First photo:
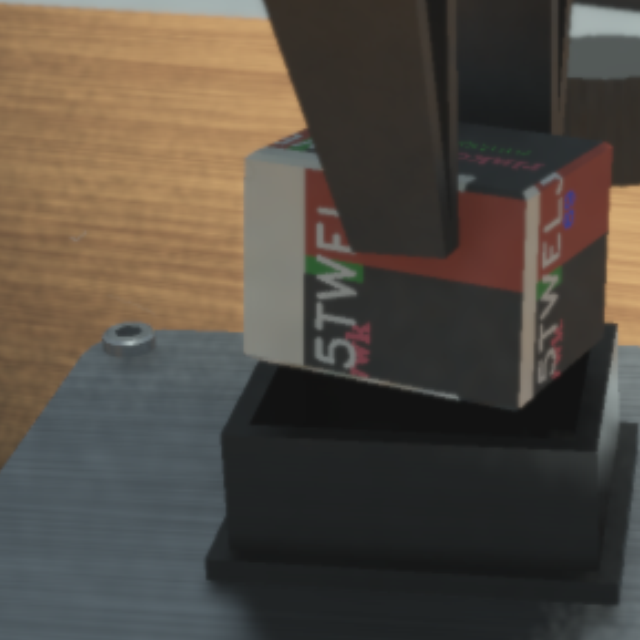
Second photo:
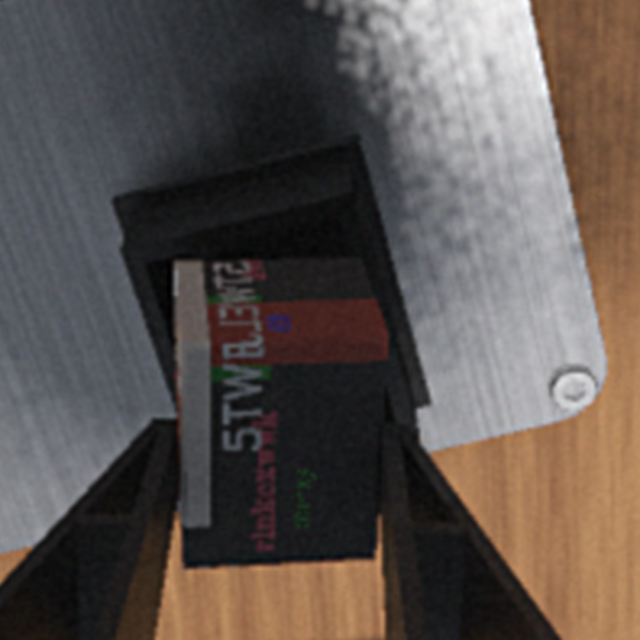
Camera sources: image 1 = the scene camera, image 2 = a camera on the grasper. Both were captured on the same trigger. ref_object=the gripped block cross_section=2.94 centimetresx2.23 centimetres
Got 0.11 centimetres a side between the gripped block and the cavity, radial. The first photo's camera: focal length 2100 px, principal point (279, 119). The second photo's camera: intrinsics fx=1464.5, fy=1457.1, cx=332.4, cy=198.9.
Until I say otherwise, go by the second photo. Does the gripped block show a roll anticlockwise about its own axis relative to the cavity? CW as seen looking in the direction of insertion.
No
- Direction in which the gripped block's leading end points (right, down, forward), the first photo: [-0.01, 0.97, 0.24]
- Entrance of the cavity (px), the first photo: (427, 376)
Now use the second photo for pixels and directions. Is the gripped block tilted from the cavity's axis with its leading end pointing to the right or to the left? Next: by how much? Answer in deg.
6° left
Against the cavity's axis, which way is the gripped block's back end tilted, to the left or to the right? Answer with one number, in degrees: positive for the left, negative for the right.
-6
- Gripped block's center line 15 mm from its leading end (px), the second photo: (277, 429)
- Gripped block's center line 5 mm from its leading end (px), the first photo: (427, 303)
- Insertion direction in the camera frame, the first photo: [0.06, 0.95, 0.32]
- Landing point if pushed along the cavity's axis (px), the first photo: (427, 380)
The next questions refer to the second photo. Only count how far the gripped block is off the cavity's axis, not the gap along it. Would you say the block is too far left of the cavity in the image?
Yes
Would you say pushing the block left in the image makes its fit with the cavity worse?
Yes
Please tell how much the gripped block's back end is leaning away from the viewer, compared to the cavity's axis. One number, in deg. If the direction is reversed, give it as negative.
1
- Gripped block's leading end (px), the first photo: (425, 350)
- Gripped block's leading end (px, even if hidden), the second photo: (267, 365)
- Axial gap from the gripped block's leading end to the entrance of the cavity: 3.3 mm
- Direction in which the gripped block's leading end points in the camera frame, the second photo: [-0.12, -0.38, 0.92]
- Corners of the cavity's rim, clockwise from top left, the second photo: (143, 263), (337, 214), (399, 433), (216, 477)
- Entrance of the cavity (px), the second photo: (275, 350)
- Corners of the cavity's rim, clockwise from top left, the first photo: (300, 321), (593, 331), (574, 439), (248, 424)
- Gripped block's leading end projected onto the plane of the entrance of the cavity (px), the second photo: (267, 353)
